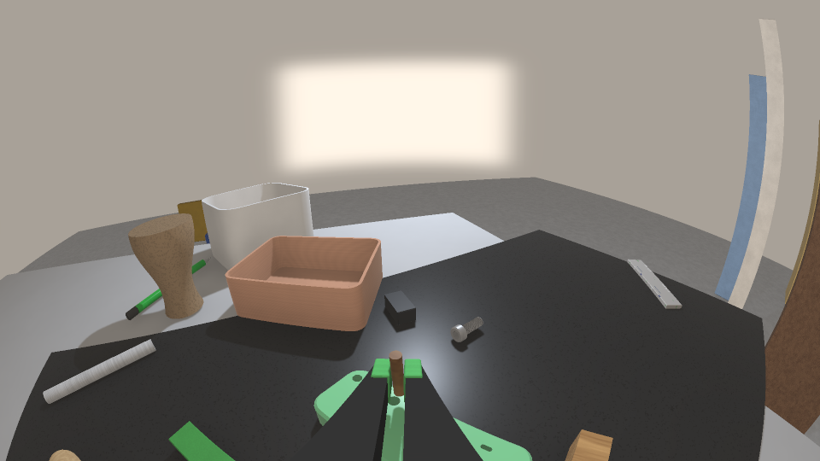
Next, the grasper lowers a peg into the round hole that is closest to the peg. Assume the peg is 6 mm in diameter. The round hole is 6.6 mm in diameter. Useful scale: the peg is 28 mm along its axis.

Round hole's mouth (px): (393, 400)
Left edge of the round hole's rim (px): (387, 401)
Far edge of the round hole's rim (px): (393, 396)
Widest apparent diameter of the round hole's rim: 12 px
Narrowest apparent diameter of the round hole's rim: 9 px
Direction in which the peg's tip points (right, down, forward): [0.04, 0.93, 0.36]
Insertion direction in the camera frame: [0.01, 0.94, 0.33]
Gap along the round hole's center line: 7.3 mm
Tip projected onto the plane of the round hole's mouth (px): (400, 400)
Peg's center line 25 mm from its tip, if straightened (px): (397, 358)
